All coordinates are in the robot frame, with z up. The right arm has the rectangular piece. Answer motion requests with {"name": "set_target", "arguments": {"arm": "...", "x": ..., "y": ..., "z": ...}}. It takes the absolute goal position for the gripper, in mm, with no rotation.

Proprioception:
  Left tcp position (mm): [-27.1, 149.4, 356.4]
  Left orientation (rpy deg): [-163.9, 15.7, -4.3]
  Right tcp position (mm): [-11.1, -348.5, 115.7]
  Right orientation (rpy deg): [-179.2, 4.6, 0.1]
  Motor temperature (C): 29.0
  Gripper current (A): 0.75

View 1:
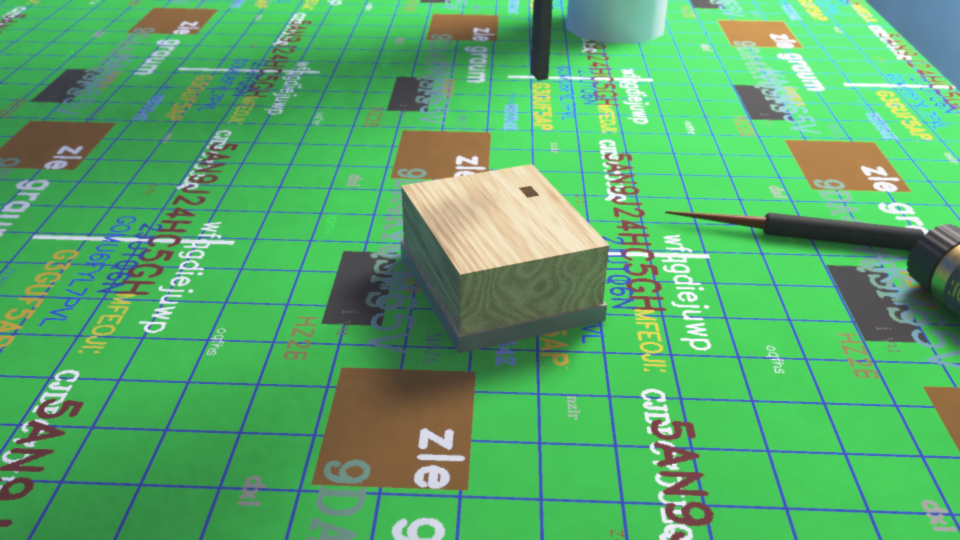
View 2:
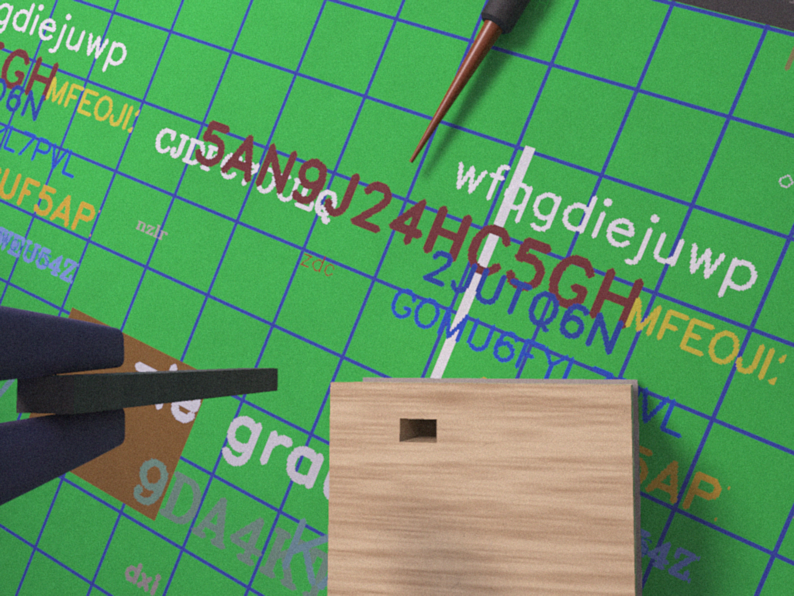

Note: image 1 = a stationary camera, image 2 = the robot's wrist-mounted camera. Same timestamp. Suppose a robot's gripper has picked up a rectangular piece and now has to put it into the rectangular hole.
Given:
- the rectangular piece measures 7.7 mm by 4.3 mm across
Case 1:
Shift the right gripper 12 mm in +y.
{"name": "set_target", "arguments": {"arm": "right", "x": -11.1, "y": -336.5, "z": 115.7}}
